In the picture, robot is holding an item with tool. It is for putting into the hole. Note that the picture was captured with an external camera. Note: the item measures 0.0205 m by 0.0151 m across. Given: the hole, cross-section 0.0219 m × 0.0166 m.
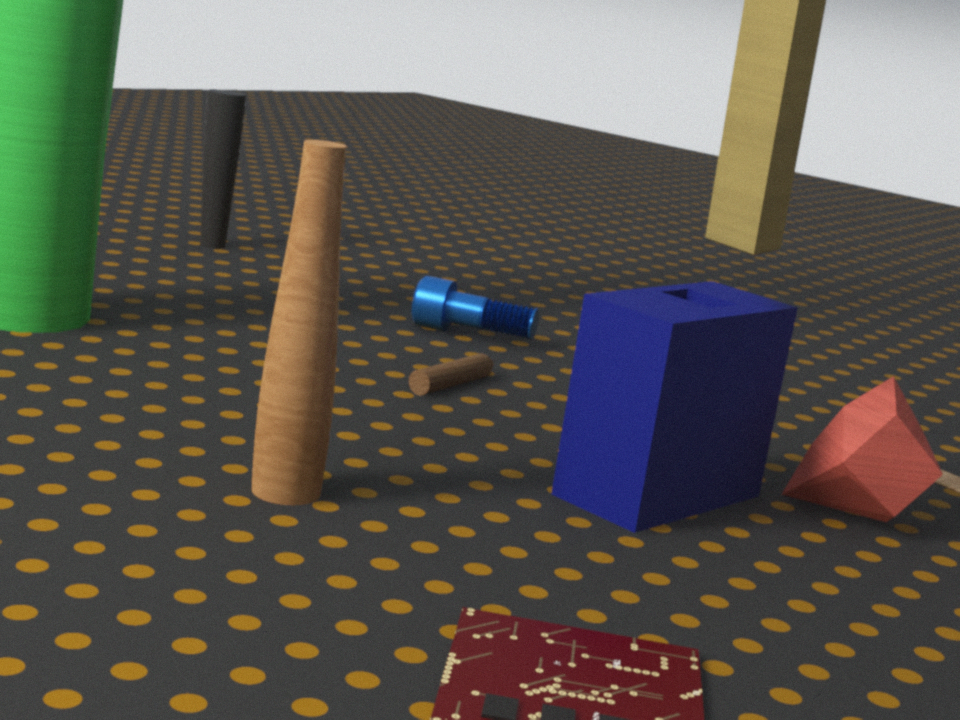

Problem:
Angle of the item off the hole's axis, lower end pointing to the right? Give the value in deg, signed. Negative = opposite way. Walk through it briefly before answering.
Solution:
Lower end at [742, 245]
50 mm back along its center line: [768, 98]
If it were straight, that would be at [771, 97]
The difference has a component of 2.8 px to the left
At about 3.09 px/mm, that's 2.8 / 3.09 = 0.9 mm
Its tail end leans asin(0.9 / 50) = 1° that way, so its lower end points to the right
Final answer: 1
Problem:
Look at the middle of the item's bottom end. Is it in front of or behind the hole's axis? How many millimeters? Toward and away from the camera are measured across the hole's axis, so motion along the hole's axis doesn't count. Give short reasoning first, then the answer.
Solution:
Lower end at [742, 245], hole at [699, 298]
Gap along the axis ≈ 22.2 mm
Pushed straight in, it lands at [730, 308]
Its miss has a component of 4.5 px toward the viewer
Scale that way ≈ 0.58 px/mm
Offset = 4.5 / 0.58 = 7.8 mm
Final answer: 7.8 mm in front
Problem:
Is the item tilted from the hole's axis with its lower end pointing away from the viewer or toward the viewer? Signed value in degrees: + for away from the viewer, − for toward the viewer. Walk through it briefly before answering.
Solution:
If it were straight, the item would be seen about 81° from end-on
It's seen about 75° from end-on
Its tail end leans 81 - 75 = 6° toward the viewer, so its lower end points away from the viewer
Final answer: 6
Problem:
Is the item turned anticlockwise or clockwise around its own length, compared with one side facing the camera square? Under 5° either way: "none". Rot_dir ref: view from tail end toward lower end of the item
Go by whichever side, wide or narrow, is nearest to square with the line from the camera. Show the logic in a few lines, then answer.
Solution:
Across its lower end, its midline runs from [720, 237] to [764, 252]
Square to the camera, that would run from [714, 240] to [770, 249]
So it's rolled about 35° clockwise
Final answer: Clockwise
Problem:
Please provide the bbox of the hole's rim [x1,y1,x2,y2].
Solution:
[660, 288, 738, 307]
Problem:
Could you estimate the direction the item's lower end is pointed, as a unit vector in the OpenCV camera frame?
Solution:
[-0.10, 0.93, 0.36]
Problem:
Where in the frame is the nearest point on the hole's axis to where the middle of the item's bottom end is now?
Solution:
[710, 236]
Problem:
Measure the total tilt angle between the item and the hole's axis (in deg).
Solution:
6
